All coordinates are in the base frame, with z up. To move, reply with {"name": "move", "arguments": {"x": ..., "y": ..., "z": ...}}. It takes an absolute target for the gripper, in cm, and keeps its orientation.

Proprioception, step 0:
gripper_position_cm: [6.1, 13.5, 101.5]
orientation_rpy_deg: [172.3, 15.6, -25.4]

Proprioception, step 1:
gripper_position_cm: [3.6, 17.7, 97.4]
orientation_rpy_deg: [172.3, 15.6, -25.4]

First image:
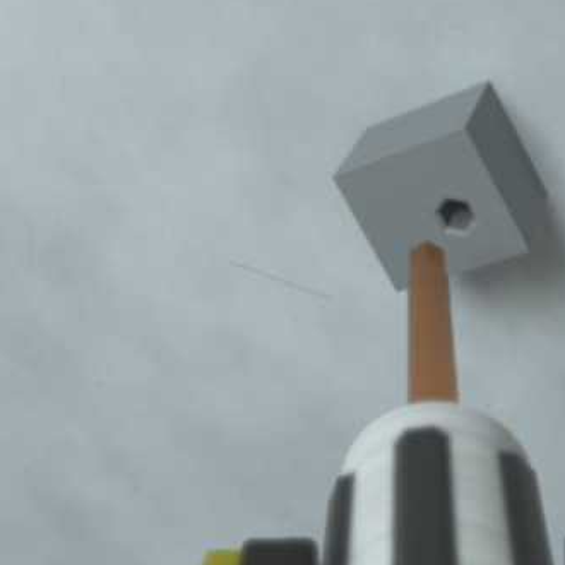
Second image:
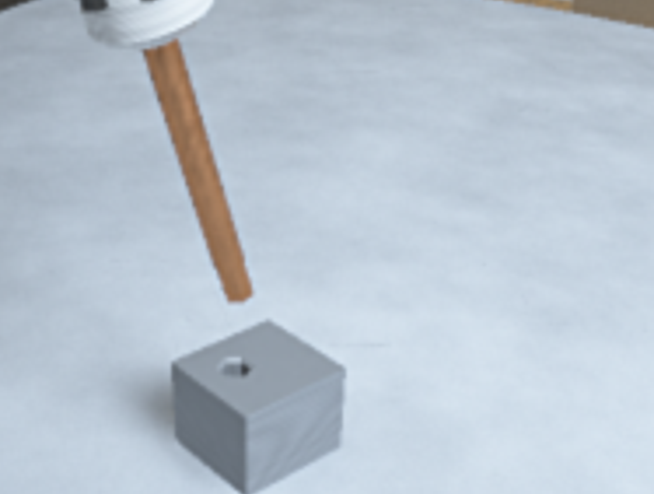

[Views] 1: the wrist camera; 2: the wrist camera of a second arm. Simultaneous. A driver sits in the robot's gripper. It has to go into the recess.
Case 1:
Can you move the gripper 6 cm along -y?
{"name": "move", "arguments": {"x": 3.6, "y": 11.7, "z": 97.4}}
